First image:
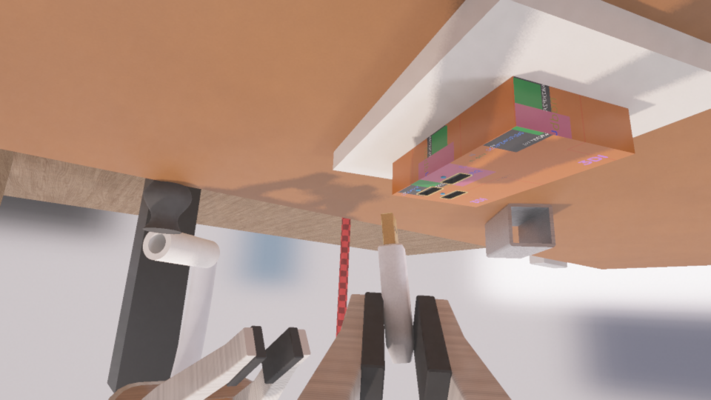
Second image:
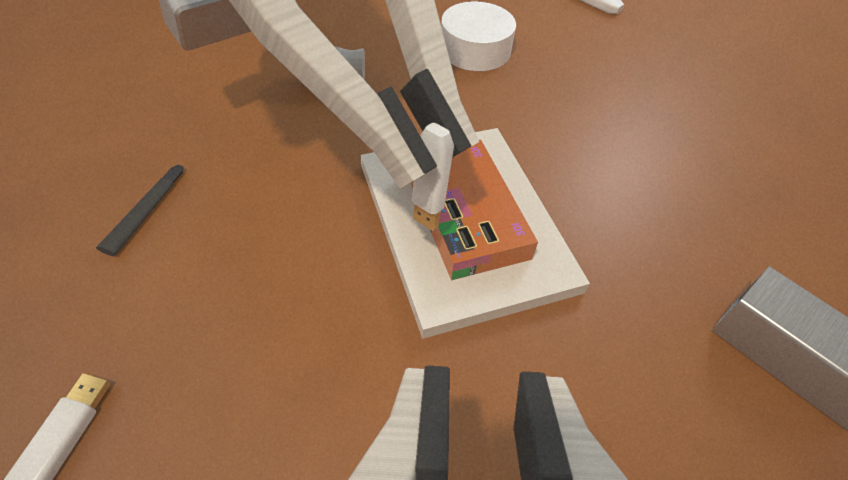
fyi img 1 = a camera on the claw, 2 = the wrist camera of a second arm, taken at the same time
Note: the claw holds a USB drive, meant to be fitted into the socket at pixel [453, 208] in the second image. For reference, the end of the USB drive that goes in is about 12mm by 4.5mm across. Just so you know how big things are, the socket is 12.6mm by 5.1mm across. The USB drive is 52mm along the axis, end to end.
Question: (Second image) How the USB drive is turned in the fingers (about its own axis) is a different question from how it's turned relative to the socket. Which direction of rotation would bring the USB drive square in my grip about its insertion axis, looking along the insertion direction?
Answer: Clockwise

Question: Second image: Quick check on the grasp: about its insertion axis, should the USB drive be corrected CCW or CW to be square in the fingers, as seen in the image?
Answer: CW

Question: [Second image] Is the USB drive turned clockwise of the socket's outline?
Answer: No.

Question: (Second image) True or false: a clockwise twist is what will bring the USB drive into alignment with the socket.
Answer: True

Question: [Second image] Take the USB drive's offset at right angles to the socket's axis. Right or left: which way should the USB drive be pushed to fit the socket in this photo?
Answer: It should be pushed to the right.

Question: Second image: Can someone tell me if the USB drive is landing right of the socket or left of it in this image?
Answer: It's landing left of it.

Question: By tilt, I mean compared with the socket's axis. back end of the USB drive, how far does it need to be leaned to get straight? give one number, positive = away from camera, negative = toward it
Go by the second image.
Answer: -6°

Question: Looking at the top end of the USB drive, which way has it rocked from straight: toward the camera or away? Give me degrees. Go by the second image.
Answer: Away from the camera, 6°

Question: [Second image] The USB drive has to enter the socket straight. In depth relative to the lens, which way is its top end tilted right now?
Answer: Away from the lens

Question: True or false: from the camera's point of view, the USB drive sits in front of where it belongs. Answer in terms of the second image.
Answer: True

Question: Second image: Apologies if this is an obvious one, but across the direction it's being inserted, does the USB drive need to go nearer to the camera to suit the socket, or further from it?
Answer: further

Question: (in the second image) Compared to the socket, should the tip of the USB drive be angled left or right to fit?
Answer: Right.

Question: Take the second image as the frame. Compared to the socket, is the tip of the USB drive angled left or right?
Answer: Left.
